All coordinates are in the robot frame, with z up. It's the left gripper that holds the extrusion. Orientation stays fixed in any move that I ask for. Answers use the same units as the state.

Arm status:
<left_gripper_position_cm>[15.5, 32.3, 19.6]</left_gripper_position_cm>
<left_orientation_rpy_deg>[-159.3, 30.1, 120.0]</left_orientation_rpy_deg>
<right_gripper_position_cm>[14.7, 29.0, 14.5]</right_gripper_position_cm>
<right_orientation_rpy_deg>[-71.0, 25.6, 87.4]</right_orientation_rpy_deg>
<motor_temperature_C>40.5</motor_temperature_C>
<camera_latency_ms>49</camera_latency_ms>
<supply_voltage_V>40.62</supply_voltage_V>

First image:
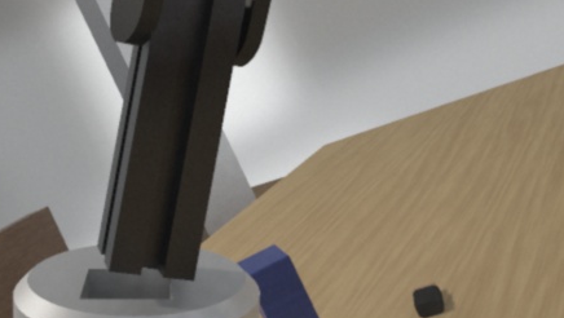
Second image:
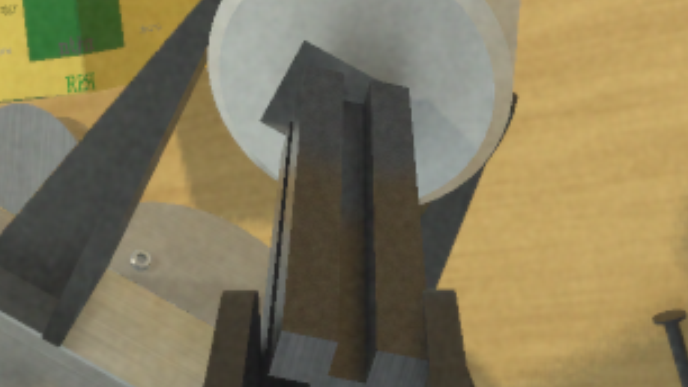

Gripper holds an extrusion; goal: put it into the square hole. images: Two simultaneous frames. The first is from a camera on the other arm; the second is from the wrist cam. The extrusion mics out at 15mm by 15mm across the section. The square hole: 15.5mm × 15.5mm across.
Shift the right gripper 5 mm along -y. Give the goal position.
[14.7, 28.5, 14.5]
